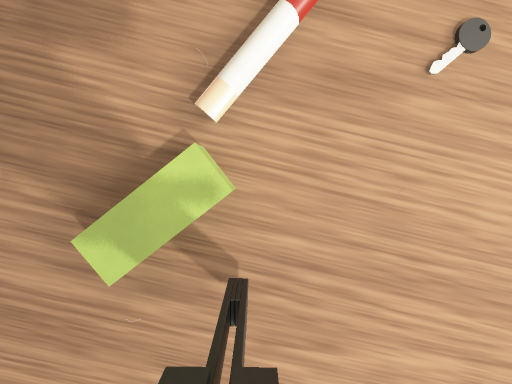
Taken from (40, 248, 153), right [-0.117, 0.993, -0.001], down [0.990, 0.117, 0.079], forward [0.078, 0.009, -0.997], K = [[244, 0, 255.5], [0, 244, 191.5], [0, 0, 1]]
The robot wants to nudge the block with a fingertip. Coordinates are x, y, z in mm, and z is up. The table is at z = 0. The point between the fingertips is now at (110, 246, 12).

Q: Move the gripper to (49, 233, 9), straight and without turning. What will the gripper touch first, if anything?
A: The block

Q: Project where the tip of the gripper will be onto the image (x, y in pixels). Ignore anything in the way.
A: (229, 185)

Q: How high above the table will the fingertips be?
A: 9 mm
